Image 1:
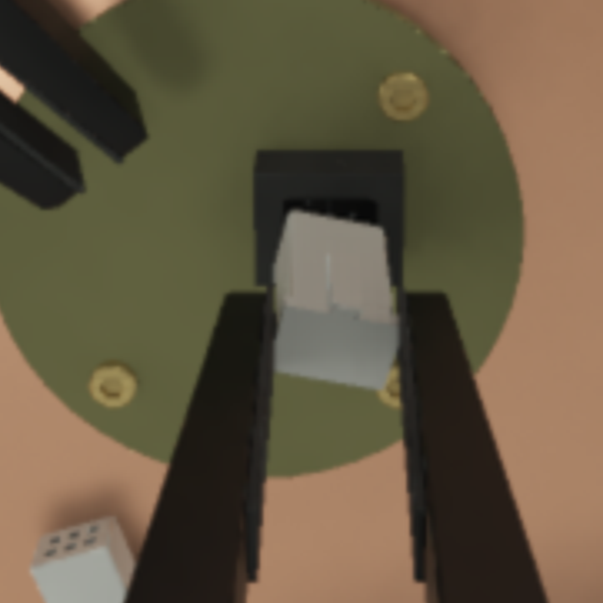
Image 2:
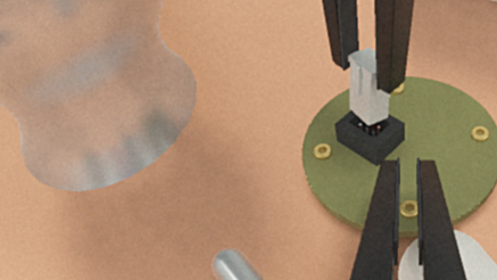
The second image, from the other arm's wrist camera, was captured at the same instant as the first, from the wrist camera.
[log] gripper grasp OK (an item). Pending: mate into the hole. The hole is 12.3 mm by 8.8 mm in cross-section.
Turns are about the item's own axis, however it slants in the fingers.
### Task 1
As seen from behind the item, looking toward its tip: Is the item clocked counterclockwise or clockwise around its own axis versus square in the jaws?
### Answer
Clockwise
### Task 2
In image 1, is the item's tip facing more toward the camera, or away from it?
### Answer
Away
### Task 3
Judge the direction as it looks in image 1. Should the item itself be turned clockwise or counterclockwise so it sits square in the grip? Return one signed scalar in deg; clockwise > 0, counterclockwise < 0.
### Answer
-14
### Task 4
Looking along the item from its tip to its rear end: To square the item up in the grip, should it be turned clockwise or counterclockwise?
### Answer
Clockwise
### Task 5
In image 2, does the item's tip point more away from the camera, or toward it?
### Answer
Away
